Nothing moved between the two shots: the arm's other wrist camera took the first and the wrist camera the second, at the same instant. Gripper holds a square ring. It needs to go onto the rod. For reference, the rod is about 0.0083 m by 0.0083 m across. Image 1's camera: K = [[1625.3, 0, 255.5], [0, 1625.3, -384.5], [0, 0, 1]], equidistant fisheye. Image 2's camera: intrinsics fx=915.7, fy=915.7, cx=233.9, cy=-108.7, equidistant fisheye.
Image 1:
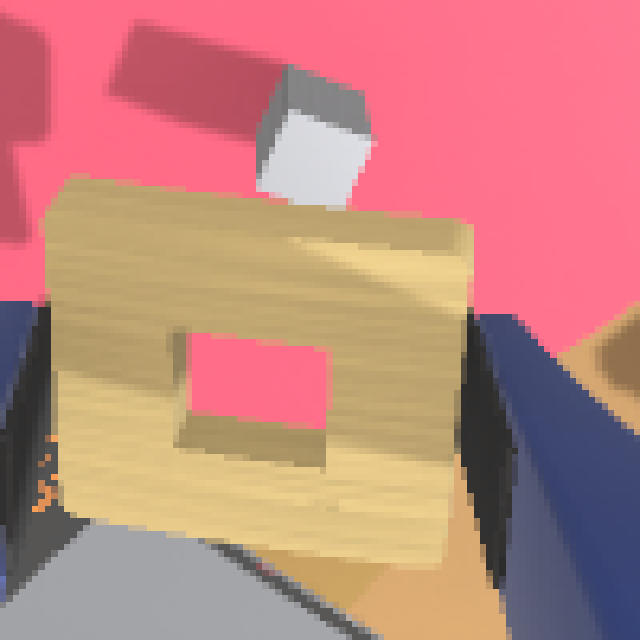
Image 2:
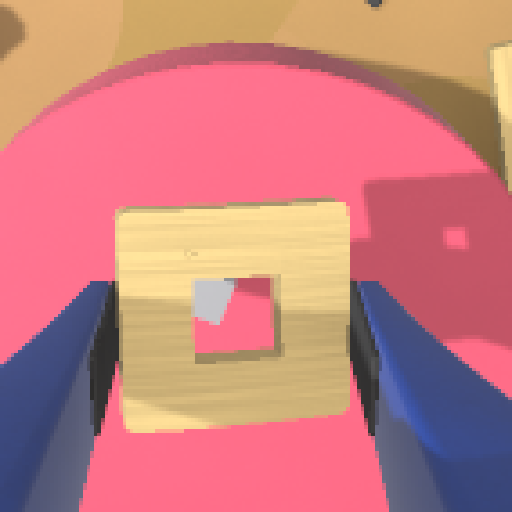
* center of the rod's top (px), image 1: (314, 164)
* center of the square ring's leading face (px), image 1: (262, 363)
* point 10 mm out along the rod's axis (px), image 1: (318, 203)
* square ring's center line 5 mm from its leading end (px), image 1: (249, 401)
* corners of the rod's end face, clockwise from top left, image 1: (289, 109), (374, 140), (338, 219), (255, 188)
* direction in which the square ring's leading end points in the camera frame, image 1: [0.21, -0.18, 0.96]
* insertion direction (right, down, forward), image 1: [0.00, 0.00, 1.00]
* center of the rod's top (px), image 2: (203, 297)
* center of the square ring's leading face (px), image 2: (230, 310)
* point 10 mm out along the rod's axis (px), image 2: (201, 323)
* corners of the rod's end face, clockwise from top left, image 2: (188, 268), (236, 284), (218, 325), (172, 309)
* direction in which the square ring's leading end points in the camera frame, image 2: [-0.20, 0.19, 0.96]
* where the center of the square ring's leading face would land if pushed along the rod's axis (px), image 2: (231, 249)
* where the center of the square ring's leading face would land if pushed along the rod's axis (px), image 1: (261, 253)
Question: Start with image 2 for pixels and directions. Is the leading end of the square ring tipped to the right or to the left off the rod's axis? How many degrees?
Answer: left, 11 deg
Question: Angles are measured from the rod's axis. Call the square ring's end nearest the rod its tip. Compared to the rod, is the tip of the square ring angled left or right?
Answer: Left.
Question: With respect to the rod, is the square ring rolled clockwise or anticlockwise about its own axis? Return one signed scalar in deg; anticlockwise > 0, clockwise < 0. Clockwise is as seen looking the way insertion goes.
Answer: +20
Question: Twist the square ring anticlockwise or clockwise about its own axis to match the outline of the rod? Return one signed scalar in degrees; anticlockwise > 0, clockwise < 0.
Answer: -20
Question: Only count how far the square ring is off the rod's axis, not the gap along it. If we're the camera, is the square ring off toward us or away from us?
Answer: toward us
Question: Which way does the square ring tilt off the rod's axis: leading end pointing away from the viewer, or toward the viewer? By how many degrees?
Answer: away, 12 deg
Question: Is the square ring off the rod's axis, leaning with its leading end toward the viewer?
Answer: no
